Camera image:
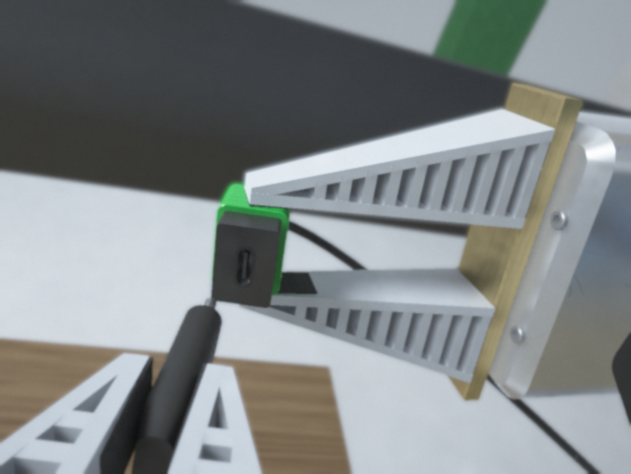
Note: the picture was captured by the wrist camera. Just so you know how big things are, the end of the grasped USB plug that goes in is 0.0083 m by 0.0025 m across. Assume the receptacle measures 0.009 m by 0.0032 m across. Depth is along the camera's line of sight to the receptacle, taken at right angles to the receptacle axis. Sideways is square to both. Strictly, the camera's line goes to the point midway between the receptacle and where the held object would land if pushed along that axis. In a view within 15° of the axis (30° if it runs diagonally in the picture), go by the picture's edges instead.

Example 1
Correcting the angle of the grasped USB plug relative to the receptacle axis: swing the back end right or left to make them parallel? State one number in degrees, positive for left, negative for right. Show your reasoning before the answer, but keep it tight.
Tip at (208, 313)
30 mm back along its center line: (169, 416)
If it were straight, that would be at (169, 416)
The difference has a component of 0.1 px left
At about 6.47 px/mm, that's 0.1 / 6.47 = 0.0 mm
Its back end leans asin(0.0 / 30) = 0° that way
Answer: 0
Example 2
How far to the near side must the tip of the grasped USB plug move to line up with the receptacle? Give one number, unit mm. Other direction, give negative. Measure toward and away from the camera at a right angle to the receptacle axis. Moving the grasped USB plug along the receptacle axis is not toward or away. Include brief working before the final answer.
Tip at (208, 313), receptacle at (244, 267)
Gap along the axis ≈ 11.9 mm
Pushed straight in, it lands at (218, 286)
Its miss has a component of 25.9 px to the far side
Scale that way ≈ 3.85 px/mm
Offset = 25.9 / 3.85 = 6.7 mm
Answer: +6.7
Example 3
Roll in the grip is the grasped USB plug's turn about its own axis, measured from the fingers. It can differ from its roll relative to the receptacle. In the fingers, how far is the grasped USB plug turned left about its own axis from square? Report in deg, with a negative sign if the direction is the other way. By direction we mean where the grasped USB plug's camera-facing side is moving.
-7
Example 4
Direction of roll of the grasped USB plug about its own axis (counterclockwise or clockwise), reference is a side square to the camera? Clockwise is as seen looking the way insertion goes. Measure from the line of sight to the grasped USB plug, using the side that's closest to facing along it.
counterclockwise
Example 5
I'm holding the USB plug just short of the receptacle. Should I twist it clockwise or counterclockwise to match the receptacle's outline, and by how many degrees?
Counterclockwise, 7 degrees.
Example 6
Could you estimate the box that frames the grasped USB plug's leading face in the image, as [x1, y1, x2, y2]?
[200, 296, 216, 330]
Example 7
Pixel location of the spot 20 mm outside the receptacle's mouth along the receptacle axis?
(229, 314)
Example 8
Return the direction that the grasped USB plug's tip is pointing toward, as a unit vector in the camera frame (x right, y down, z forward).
[0.01, -0.40, 0.92]
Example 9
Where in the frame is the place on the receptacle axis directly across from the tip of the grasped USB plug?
(236, 293)
